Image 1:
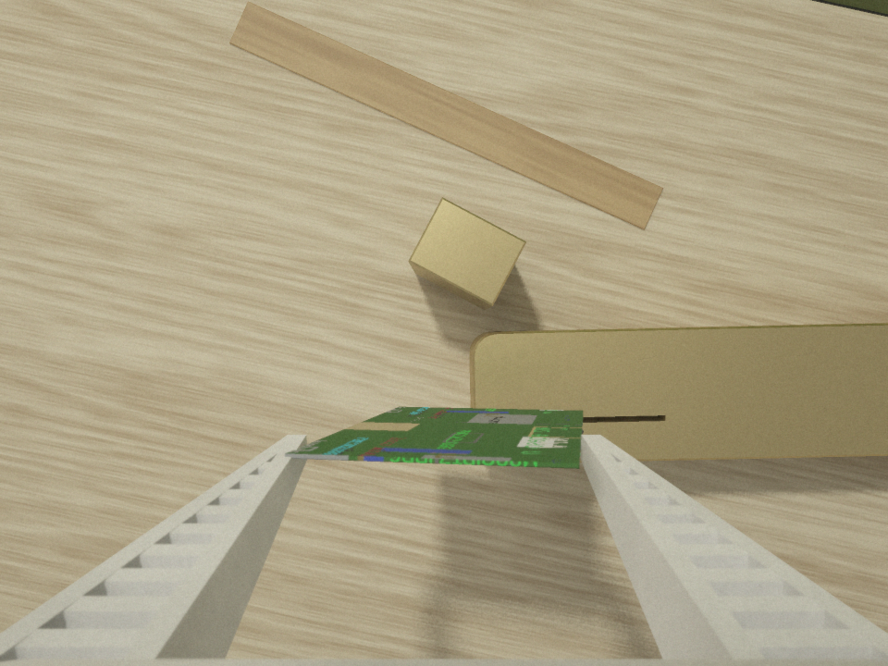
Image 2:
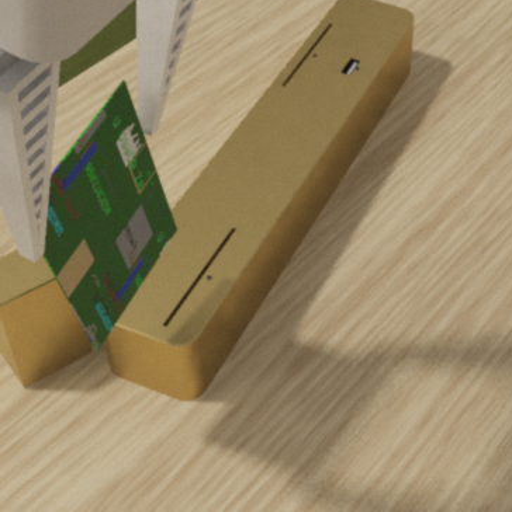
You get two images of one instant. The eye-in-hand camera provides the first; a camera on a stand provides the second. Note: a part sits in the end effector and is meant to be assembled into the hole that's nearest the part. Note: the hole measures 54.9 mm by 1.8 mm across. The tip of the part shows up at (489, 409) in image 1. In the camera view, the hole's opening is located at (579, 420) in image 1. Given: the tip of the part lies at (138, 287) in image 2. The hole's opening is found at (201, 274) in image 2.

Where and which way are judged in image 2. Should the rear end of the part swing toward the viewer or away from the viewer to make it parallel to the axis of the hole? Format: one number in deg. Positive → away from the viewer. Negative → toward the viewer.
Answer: 8.5
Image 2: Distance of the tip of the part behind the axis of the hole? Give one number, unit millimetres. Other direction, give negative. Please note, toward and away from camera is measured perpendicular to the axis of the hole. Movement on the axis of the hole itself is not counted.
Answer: -20.4
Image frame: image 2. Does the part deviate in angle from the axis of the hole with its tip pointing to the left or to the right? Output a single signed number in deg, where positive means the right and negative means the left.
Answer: 6.6
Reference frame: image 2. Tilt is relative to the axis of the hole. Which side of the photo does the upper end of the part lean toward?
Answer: The left.
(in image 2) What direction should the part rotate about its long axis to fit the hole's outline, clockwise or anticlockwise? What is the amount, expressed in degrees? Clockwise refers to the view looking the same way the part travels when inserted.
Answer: 1.3° anticlockwise
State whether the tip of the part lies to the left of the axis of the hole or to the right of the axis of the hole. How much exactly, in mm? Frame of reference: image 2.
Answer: 23.2 mm left
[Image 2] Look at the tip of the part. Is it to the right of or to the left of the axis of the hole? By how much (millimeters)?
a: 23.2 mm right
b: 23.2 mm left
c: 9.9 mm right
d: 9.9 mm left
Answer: b
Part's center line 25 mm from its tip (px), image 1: (476, 420)
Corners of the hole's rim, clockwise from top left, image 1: (496, 419), (663, 415), (663, 421), (496, 424)
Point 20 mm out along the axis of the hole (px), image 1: (591, 428)
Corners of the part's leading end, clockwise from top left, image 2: (173, 232), (175, 232), (100, 347), (98, 346)
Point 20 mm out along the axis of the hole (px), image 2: (197, 241)
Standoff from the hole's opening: 22.6 mm
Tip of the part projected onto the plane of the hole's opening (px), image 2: (145, 326)
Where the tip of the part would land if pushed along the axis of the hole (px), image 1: (485, 402)
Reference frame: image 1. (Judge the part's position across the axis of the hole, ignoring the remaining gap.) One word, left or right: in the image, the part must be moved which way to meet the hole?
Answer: right
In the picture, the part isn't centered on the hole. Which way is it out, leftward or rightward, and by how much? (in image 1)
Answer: Leftward, 30.4 mm
